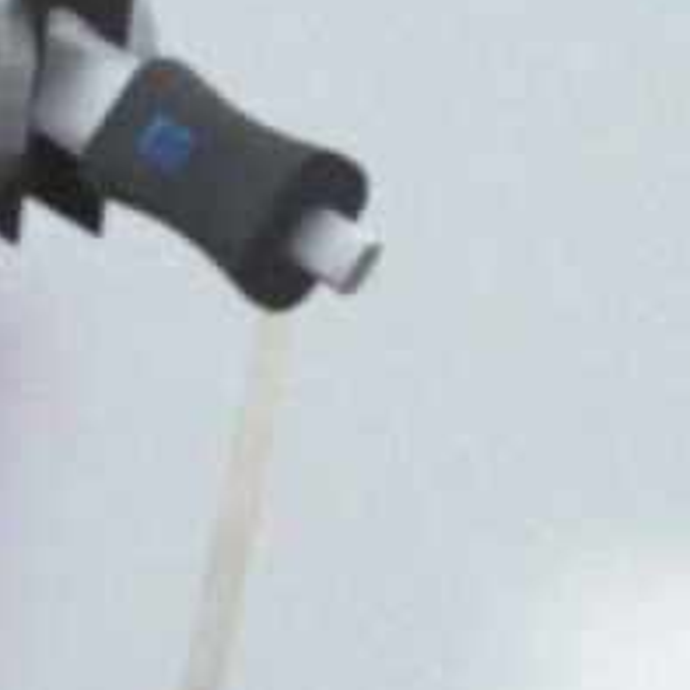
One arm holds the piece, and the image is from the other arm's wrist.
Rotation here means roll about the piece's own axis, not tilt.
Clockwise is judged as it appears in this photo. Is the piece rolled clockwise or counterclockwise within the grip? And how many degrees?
Clockwise, 29°

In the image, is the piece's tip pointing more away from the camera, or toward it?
Toward

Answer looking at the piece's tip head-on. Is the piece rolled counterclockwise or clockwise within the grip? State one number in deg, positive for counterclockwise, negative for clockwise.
-29

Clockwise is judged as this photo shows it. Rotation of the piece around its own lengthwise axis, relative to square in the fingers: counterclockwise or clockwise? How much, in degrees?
Clockwise, 29°
